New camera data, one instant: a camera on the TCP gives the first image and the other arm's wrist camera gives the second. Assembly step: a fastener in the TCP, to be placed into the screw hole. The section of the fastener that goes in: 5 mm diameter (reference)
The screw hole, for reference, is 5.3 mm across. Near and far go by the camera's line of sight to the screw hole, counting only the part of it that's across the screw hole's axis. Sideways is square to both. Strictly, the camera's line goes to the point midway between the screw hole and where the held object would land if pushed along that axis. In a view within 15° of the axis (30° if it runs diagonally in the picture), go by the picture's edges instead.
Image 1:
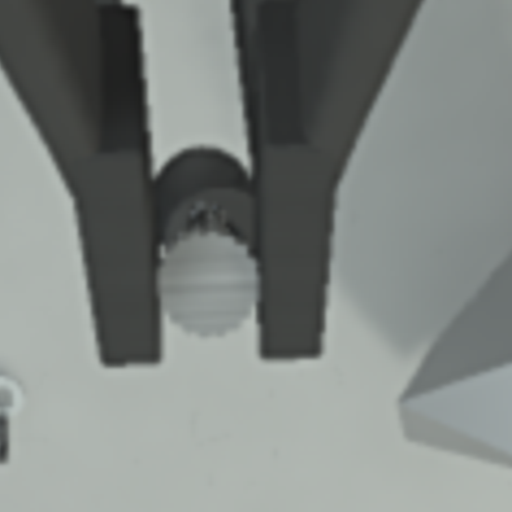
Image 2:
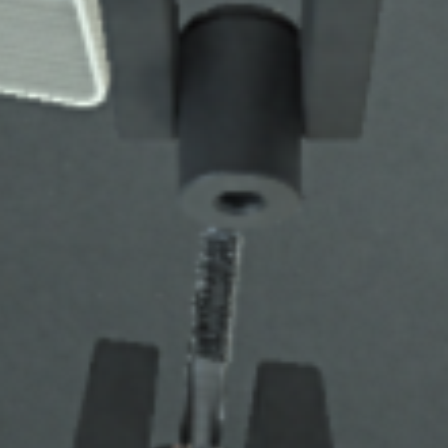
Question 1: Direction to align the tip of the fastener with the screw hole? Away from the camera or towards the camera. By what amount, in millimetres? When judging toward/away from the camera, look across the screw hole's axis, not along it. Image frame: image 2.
5.4 mm away

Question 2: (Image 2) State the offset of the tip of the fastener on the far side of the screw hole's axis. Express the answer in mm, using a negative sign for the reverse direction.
-5.4

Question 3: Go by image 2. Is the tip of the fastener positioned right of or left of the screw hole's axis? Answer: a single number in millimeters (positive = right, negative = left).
-2.1

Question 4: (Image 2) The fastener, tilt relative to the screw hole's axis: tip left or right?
Right
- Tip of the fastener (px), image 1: (205, 219)
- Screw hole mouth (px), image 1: (221, 243)
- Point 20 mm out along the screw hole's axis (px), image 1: (239, 287)
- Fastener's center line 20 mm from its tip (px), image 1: (207, 258)
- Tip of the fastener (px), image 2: (221, 237)
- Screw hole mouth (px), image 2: (239, 203)
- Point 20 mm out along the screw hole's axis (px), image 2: (239, 354)
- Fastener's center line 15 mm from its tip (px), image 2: (209, 351)
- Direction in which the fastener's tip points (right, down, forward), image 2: [0.09, -0.94, 0.32]
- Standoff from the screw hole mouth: 7.2 mm
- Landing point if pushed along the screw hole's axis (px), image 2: (222, 182)
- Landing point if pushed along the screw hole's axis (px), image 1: (200, 205)

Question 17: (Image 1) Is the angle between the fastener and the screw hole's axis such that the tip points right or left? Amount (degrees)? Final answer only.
4.5 degrees right
